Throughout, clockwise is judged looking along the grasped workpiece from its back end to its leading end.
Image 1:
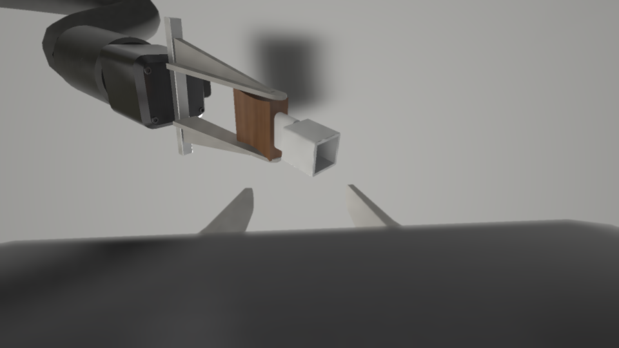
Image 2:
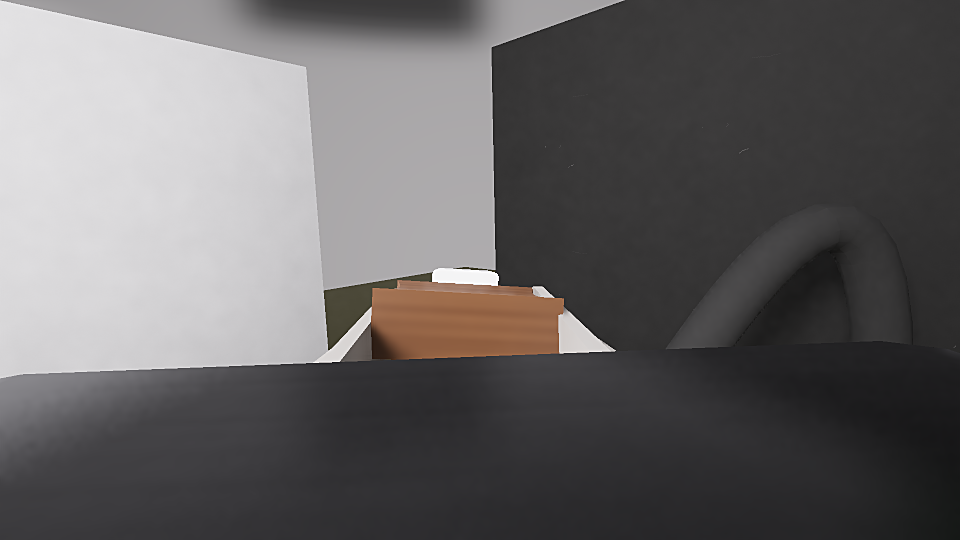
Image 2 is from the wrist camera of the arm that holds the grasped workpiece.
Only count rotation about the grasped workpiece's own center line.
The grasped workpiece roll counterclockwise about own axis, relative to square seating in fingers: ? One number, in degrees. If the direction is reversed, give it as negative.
-5
